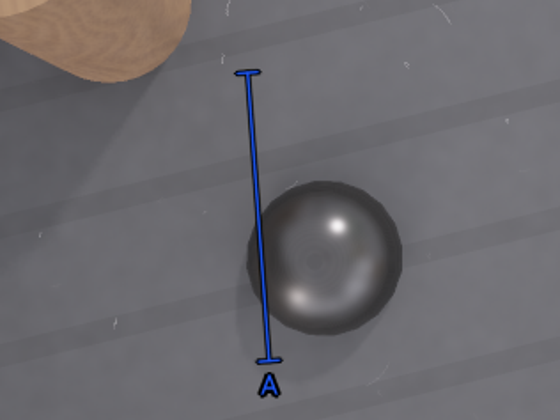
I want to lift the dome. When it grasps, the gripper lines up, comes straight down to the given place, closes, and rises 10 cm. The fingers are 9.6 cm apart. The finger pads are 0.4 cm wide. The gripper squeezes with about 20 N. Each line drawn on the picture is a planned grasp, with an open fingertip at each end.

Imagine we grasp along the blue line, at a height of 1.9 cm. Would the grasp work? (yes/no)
no
